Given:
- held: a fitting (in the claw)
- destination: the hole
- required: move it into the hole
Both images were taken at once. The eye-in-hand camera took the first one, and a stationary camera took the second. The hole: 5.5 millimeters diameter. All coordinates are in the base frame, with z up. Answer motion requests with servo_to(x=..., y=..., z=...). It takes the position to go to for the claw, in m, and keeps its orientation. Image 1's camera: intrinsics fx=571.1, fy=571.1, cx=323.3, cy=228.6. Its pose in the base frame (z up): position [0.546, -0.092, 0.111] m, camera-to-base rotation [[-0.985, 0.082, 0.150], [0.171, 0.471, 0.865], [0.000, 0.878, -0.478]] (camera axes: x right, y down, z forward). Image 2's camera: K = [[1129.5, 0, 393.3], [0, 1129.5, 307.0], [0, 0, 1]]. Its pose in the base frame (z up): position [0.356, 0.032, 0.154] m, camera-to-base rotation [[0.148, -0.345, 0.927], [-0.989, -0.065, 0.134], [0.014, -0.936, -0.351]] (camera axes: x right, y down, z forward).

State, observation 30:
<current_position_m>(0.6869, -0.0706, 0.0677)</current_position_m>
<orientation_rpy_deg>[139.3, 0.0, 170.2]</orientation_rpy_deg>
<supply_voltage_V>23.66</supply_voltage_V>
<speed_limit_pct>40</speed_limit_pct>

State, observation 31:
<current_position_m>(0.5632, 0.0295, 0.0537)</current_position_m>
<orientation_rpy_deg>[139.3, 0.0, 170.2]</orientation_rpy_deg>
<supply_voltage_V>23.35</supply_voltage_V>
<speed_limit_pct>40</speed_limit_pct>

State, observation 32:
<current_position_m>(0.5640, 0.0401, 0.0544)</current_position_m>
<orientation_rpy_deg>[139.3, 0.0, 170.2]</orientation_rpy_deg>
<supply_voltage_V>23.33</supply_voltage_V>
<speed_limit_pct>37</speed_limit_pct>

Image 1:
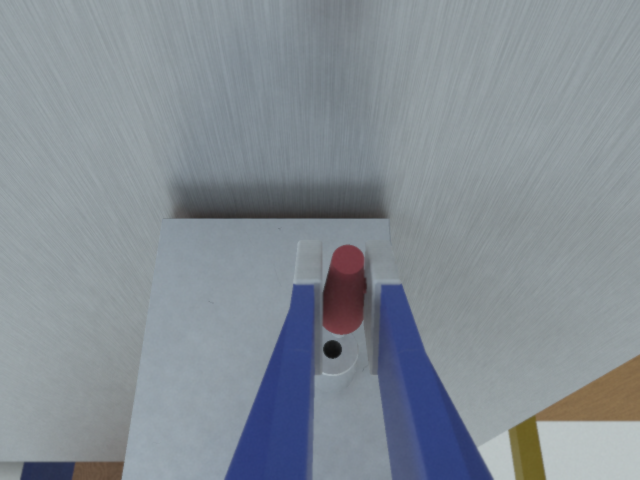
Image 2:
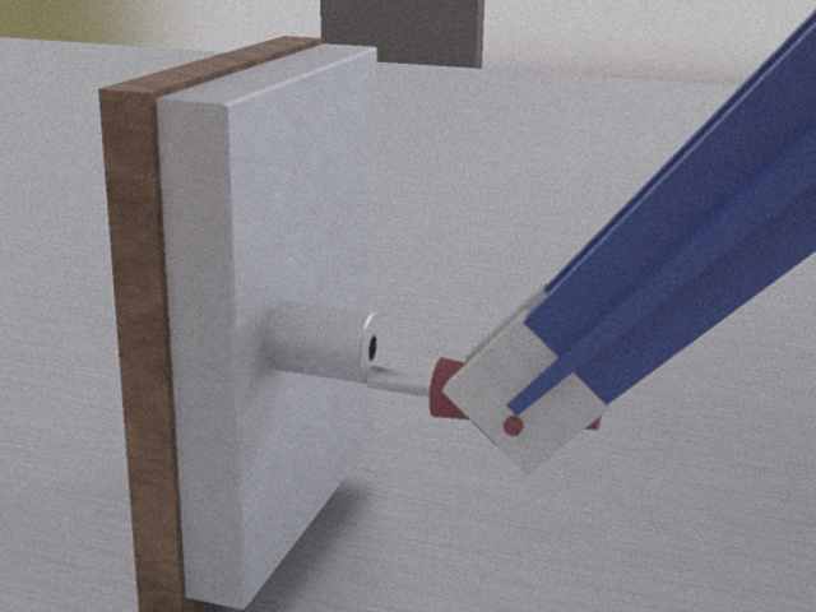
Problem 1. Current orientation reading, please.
[139.3, 0.0, 170.2]
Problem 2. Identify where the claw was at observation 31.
(0.5632, 0.0295, 0.0537)
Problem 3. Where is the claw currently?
(0.5640, 0.0401, 0.0544)
